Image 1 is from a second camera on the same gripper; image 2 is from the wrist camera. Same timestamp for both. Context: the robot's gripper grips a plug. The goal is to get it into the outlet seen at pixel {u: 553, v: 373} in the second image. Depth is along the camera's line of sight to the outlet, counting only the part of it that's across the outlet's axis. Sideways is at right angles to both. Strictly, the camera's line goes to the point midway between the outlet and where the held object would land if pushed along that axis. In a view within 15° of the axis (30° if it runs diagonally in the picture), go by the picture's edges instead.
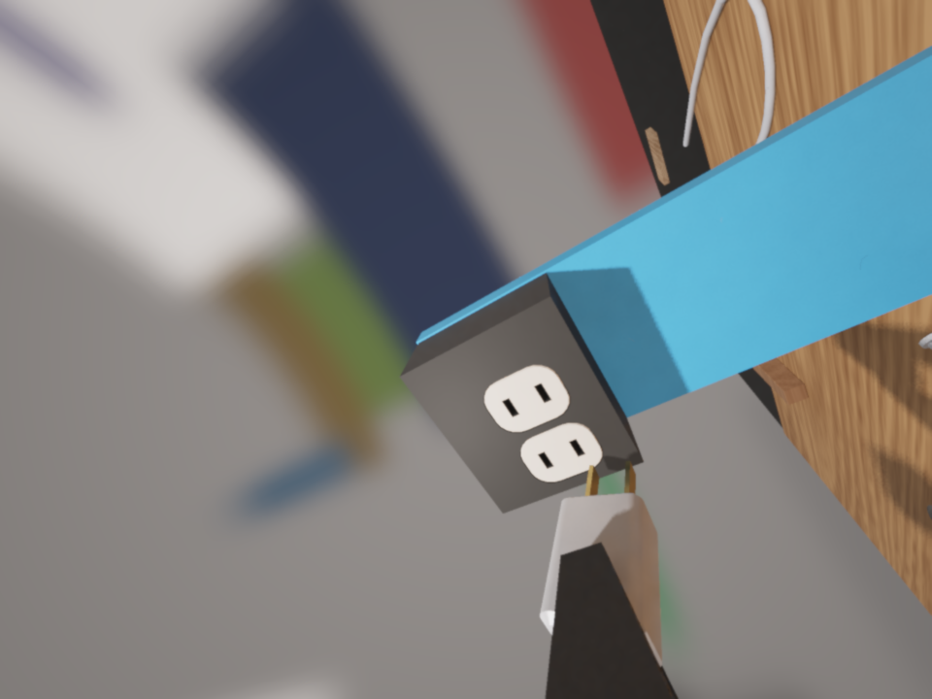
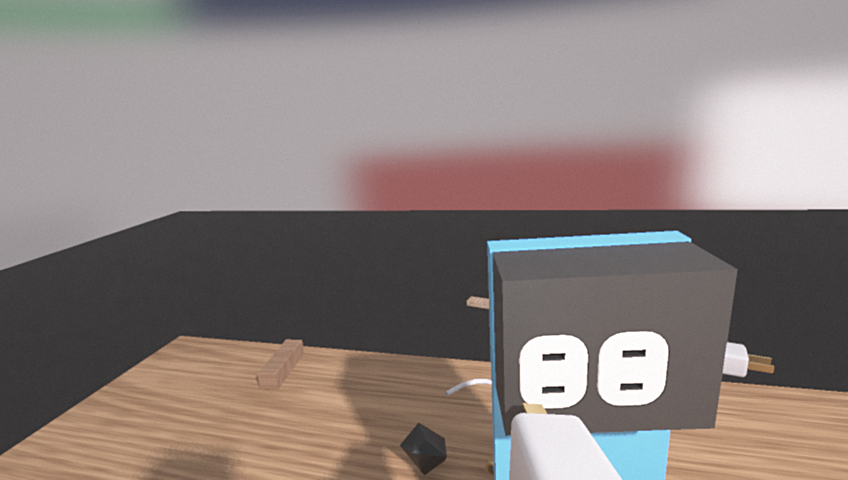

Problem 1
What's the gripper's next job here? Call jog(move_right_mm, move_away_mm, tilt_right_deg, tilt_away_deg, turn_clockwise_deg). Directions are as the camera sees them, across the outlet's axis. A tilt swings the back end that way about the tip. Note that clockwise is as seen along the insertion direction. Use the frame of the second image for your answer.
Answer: jog(12.5, -11.6, -5, 13, -6)

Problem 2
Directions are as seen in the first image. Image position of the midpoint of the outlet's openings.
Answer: (561, 454)

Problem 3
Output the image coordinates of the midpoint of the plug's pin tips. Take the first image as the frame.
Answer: (612, 468)

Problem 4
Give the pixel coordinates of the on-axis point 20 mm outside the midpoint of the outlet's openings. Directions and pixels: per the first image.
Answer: (566, 494)

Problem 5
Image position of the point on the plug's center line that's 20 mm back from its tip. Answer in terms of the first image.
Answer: (608, 516)

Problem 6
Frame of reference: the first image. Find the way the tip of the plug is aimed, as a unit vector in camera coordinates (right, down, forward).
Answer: [0.32, -0.51, 0.80]

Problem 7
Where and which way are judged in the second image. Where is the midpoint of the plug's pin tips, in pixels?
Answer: (531, 423)

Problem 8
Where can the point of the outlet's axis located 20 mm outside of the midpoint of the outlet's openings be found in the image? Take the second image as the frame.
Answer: (569, 412)

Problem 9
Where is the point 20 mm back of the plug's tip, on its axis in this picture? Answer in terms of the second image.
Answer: (544, 454)

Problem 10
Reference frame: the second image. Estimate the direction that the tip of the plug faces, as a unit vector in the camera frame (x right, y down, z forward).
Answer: [0.03, -0.05, 1.00]

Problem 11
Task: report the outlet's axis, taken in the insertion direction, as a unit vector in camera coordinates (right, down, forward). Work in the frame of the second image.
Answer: [0.03, -0.30, 0.95]

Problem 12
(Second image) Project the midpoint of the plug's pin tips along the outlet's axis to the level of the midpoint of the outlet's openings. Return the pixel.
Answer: (527, 411)

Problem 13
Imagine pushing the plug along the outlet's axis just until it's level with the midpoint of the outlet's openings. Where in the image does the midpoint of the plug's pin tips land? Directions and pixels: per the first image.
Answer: (608, 456)
